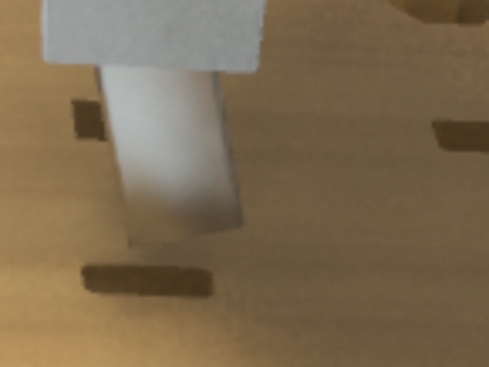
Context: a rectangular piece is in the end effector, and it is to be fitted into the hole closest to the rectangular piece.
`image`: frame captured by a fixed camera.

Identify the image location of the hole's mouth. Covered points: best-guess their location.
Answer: (148, 280)

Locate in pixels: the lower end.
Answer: (185, 226)

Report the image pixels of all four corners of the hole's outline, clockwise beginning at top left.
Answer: (80, 262), (212, 268), (218, 298), (83, 293)

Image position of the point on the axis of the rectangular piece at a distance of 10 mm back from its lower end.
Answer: (160, 93)

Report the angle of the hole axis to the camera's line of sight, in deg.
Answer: 65°

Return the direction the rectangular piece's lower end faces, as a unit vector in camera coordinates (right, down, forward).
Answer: [0.21, 0.79, 0.57]

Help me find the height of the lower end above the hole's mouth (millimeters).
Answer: 3 mm

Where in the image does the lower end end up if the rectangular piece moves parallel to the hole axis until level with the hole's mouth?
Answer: (180, 272)

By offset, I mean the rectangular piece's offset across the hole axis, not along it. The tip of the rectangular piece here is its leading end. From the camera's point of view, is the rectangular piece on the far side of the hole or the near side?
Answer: The far side

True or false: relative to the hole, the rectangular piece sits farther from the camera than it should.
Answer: True

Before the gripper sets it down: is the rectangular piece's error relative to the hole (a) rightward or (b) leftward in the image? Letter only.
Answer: a

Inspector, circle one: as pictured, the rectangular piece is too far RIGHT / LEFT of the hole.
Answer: Right
